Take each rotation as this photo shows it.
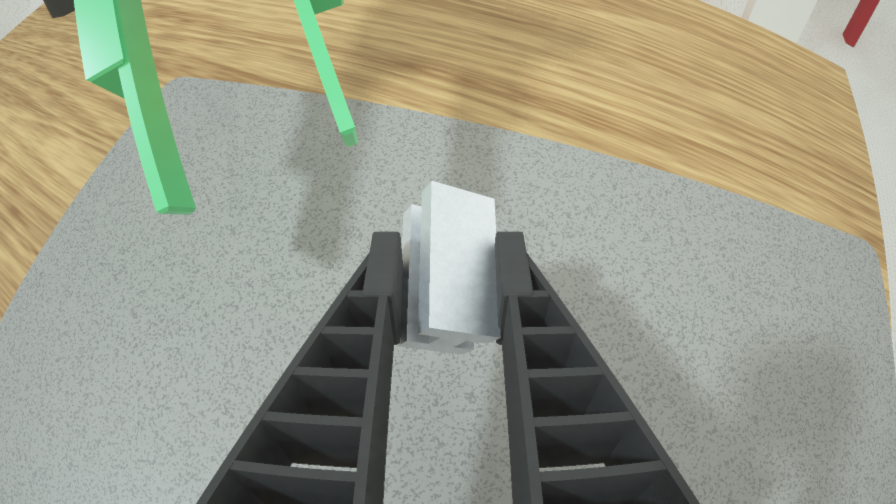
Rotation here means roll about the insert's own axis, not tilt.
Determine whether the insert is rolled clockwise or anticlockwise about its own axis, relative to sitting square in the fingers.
Clockwise
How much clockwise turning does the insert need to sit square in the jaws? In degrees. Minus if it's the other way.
-27.2
